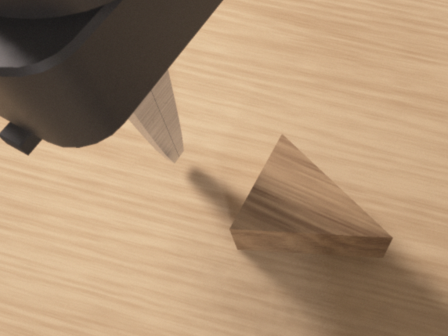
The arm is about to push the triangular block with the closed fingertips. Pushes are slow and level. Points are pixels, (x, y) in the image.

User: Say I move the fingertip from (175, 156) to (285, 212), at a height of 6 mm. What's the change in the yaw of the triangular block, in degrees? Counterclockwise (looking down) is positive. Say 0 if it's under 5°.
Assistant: 0
